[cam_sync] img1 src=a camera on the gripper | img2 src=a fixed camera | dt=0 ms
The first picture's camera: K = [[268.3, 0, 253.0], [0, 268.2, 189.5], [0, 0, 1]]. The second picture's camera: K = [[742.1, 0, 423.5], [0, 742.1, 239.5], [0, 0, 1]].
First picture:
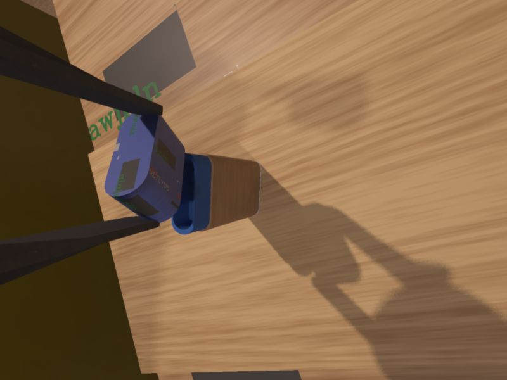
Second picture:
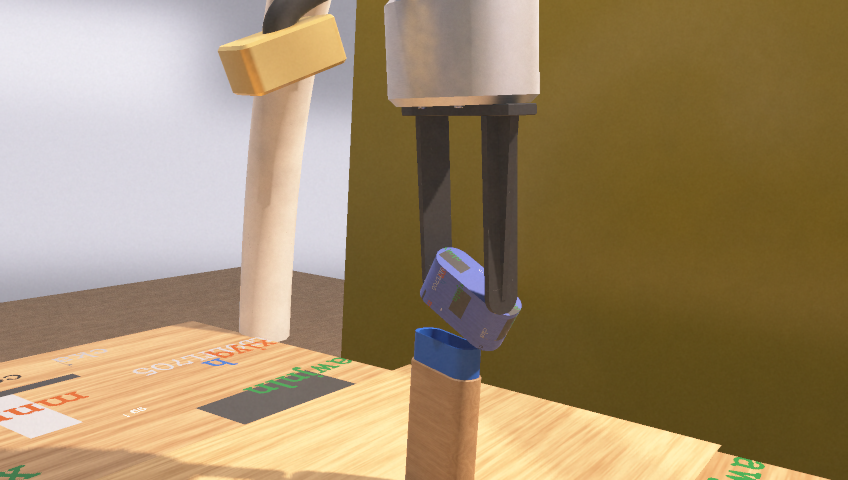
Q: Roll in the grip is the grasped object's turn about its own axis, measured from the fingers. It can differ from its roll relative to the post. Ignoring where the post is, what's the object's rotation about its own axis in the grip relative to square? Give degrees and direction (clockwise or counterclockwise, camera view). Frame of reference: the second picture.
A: 19° counterclockwise
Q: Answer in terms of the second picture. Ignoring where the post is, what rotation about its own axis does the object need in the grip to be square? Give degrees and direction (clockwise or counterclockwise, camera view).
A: 19° clockwise
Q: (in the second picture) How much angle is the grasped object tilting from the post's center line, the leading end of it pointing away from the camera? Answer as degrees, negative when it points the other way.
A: 29
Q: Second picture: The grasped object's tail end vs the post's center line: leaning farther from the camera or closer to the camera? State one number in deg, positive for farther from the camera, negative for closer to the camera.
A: -29
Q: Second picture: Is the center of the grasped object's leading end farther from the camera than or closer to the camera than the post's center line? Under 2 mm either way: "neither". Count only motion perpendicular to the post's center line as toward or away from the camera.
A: closer
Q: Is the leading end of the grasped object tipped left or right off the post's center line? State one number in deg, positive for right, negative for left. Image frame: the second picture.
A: -17
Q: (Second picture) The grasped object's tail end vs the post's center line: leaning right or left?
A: right
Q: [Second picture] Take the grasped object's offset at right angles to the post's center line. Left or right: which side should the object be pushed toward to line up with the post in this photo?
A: left
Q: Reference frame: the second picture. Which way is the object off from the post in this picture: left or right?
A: right
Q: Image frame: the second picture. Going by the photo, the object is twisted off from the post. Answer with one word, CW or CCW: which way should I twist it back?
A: CW
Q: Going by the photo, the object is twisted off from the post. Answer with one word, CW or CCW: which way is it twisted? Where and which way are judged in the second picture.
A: CCW
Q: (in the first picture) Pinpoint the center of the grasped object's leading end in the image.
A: (165, 179)
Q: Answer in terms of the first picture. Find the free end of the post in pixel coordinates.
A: (183, 193)
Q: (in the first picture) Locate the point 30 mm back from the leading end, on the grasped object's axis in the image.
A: (133, 147)
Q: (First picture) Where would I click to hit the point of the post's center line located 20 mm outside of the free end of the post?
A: (161, 195)
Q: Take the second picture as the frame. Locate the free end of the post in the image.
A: (447, 338)
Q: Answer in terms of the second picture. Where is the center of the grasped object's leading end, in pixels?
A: (460, 316)
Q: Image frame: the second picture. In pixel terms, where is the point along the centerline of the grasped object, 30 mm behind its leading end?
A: (478, 280)
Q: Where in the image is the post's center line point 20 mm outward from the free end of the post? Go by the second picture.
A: (449, 305)
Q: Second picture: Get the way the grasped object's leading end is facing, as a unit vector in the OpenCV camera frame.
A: [-0.32, 0.75, 0.59]
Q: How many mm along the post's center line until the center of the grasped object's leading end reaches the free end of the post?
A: 15.6 mm
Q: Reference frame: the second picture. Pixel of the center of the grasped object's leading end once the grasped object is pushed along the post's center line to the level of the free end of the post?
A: (458, 341)
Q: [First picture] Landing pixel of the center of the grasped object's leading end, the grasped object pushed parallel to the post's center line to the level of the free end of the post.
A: (182, 179)
